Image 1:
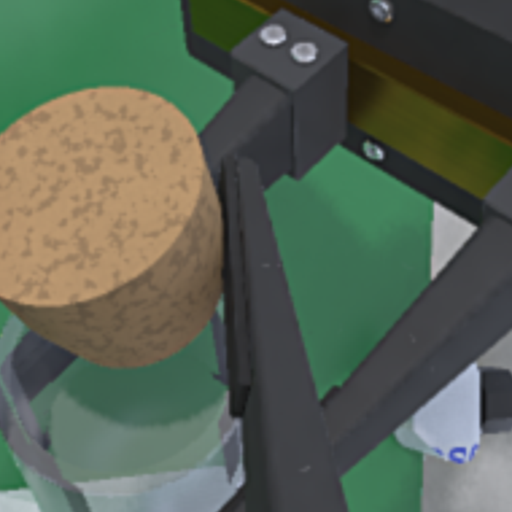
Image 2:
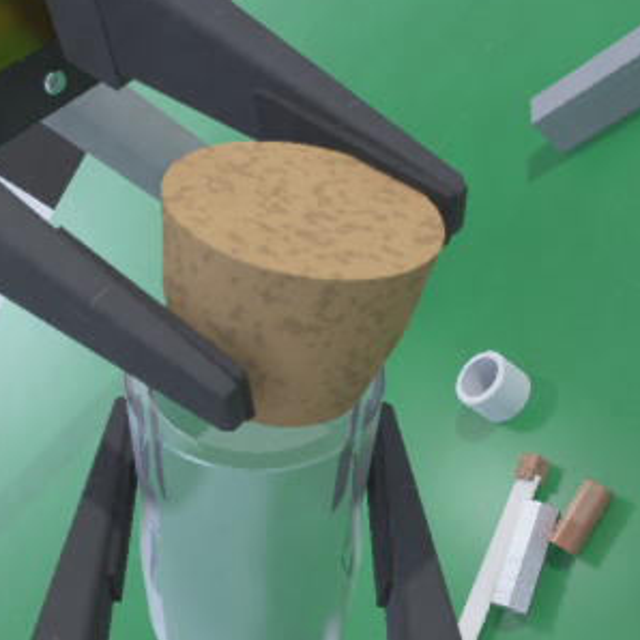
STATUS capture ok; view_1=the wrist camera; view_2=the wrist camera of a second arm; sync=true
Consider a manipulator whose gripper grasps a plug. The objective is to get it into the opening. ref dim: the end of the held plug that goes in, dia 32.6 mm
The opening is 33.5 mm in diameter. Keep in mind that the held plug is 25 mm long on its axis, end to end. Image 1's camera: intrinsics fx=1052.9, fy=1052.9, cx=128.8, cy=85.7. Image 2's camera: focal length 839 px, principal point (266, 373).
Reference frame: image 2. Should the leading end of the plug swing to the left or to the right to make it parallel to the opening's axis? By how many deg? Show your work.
Leading end at (272, 362)
20 mm back along its center line: (297, 236)
If it were straight, that would be at (277, 248)
The difference has a component of 20.0 px to the right
At about 8.12 px/mm, that's 20.0 / 8.12 = 2.5 mm
Its rear end leans asin(2.5 / 20) = 7° that way, so its leading end points to the left
Answer: 7 degrees right
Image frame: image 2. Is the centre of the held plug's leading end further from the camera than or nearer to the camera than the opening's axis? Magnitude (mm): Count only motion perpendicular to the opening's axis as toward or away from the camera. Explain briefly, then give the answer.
Image 2: leading end at (272, 362), opening at (255, 366)
Image 1: leading end at (137, 284), opening at (119, 362)
Let g be the gap along the axis, d the offset away from image 2's camera, and s the offset to the right in image 2
s ≈ 2.6 mm
In image 2 it looks 0.6 mm out along the axis: 0.69 g + 0.72 d - 0.01 s = 0.6
In image 1 it looks 9.8 mm out along the axis: 0.5 g - 0.41 d + 0.76 s = 9.8
Solving: g = 9.2 mm, d = -7.9 mm
Answer: 7.9 mm nearer
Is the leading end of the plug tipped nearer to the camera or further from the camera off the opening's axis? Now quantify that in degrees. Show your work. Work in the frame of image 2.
Leading end at (272, 362)
20 mm back along its center line: (297, 236)
If it were straight, that would be at (277, 248)
The difference has a component of 14.9 px further from the camera
At about 5.04 px/mm, that's 14.9 / 5.04 = 3.0 mm
Its rear end leans asin(3.0 / 20) = 9° that way, so its leading end points nearer to the camera
Answer: 9 degrees nearer
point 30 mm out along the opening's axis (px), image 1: (85, 247)
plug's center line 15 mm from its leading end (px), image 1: (102, 228)
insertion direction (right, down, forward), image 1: [0.14, 0.68, 0.72]
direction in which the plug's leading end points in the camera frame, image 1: [0.33, 0.64, 0.70]
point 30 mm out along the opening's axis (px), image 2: (258, 203)
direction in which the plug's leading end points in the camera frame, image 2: [-0.15, 0.78, 0.61]
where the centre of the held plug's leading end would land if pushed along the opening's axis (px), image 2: (270, 406)
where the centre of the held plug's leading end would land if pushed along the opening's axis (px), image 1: (145, 317)
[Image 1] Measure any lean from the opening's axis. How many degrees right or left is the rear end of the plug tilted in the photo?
11° left.
